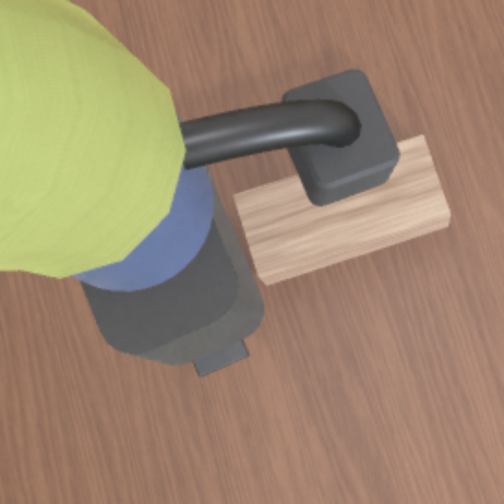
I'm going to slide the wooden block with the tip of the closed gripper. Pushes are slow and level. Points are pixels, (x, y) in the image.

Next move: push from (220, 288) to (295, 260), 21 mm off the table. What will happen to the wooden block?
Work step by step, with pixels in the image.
In the image, it goes mostly right.
The center of mass is at (343, 211).
The push's line passes below the center of mass.
Pushing right, below the center of mass, turns it counterclockwise.
Answer: It slides, and turns counterclockwise by about 10° (seen from above).
